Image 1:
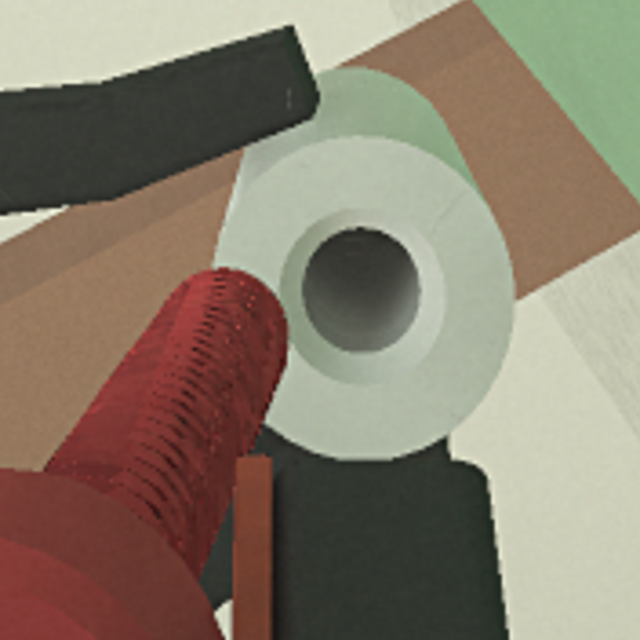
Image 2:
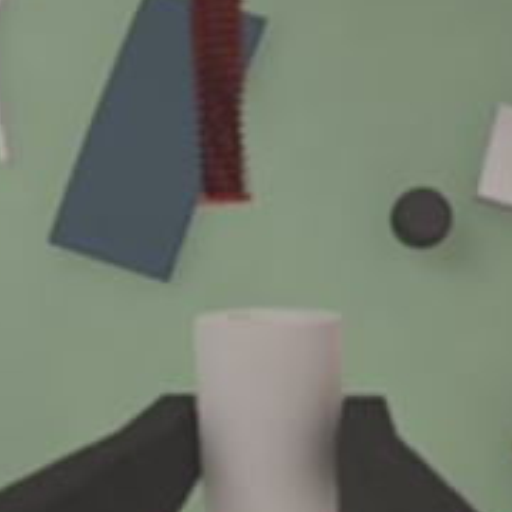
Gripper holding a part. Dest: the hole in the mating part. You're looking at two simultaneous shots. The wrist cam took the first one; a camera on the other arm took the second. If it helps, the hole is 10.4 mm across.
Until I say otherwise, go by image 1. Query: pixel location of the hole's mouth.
[362, 295]

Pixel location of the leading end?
[225, 335]

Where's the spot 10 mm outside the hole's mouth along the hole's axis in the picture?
[365, 326]

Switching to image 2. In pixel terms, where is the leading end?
[224, 202]

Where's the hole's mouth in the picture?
[267, 316]

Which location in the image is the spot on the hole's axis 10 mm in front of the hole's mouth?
[266, 261]

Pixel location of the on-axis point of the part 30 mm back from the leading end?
[216, 24]

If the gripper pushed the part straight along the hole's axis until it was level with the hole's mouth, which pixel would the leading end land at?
[226, 323]

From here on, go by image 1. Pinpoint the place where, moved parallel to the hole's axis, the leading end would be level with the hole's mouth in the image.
[239, 270]

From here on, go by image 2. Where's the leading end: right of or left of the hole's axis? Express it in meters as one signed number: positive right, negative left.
-0.0072

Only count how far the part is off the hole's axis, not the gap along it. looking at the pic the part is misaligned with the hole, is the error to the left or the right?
to the left

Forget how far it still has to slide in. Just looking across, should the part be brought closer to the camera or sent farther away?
farther away

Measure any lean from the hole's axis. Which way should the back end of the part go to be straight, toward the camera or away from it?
Away from the camera, by 5°.
